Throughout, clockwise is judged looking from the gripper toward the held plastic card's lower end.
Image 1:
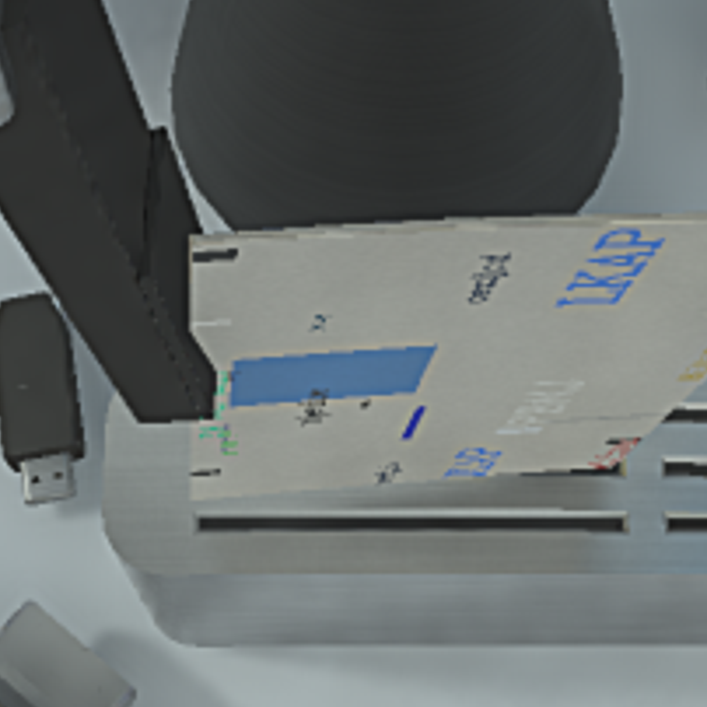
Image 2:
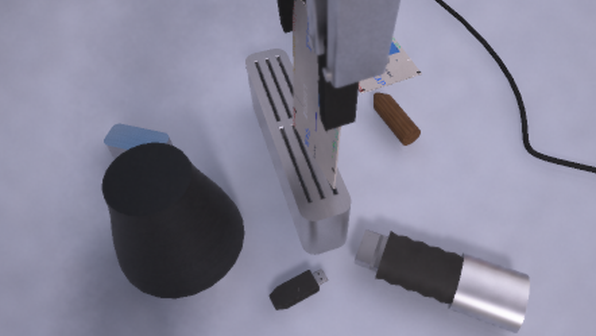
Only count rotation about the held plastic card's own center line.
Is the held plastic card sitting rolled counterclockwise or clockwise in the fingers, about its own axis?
Counterclockwise
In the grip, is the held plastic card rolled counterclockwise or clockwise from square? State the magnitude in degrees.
Counterclockwise, 5°
